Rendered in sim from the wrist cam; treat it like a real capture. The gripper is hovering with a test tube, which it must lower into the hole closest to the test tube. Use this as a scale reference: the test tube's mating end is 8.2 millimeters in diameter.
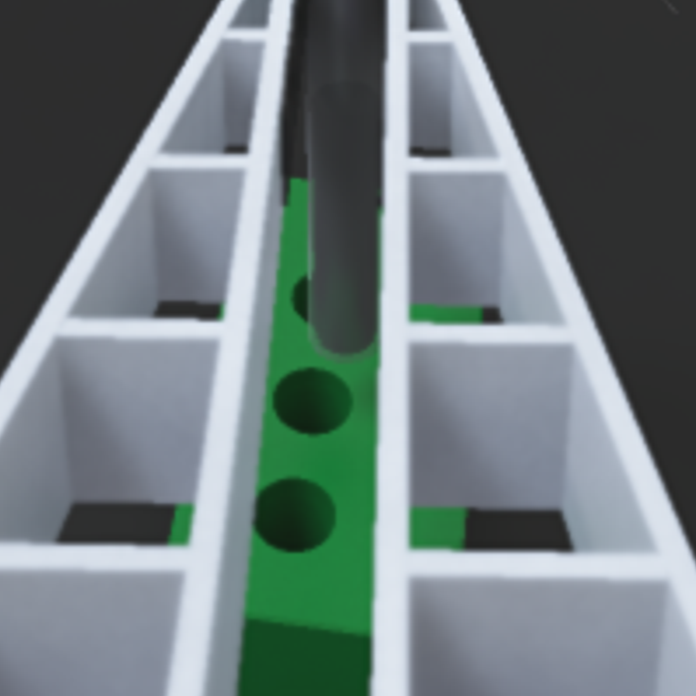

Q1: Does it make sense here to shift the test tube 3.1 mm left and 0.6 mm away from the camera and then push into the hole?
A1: No. Swing the test tube's top 5.3 degrees right and 12.3 degrees towards the camera, pivoting on its tip. Then make that move, and slide it straight in.
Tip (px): [346, 341]
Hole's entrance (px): [312, 400]
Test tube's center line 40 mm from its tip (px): [345, 33]
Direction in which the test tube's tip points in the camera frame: [0.00, 0.89, 0.45]
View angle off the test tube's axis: 50.6 degrees
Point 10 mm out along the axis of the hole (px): [318, 347]
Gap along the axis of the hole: 12.2 mm
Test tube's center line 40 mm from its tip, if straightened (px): [376, 87]
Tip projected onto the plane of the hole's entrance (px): [338, 407]
